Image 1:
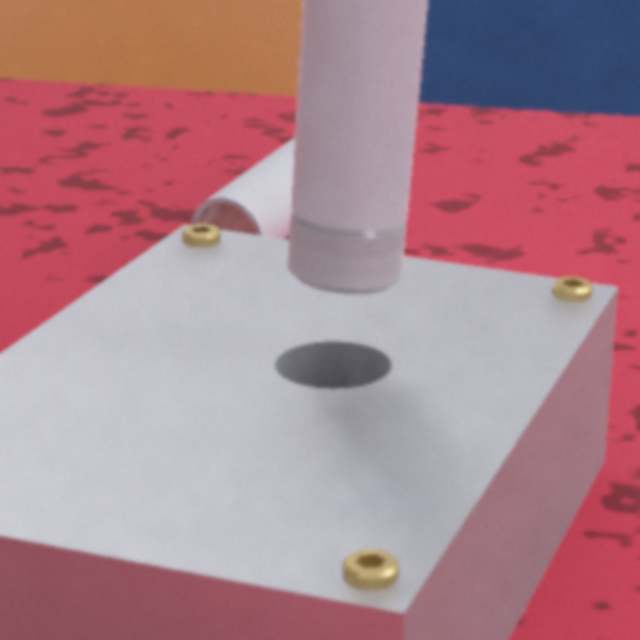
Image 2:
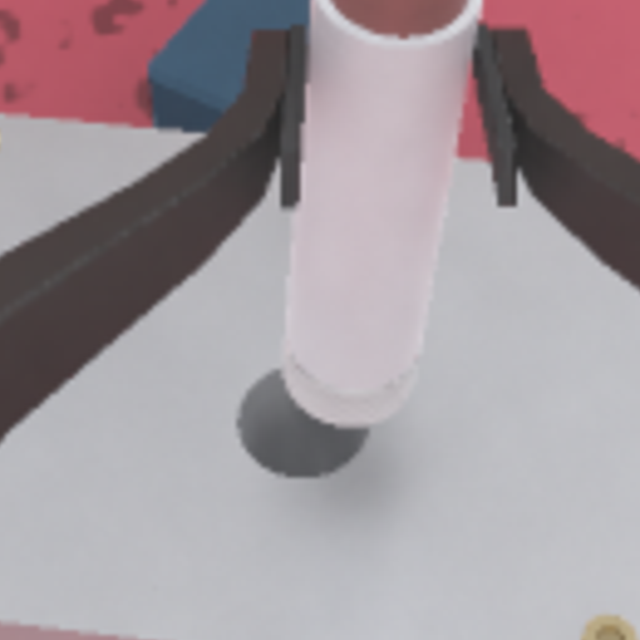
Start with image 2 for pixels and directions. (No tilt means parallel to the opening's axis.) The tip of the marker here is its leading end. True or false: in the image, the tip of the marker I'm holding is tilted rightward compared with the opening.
False
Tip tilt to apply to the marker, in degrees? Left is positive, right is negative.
-4.2°
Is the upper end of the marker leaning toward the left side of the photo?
No
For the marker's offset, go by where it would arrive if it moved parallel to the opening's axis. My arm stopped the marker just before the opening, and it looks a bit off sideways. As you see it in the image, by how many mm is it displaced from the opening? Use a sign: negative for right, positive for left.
-5 mm
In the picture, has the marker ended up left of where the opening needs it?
No
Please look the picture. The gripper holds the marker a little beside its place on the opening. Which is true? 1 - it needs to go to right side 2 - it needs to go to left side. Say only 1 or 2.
2
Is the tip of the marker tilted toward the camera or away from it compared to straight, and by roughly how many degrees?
Away from the camera, 4.1°
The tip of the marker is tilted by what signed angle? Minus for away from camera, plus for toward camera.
-4.1°
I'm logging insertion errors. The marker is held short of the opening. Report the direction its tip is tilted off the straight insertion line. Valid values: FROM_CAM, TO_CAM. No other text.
FROM_CAM
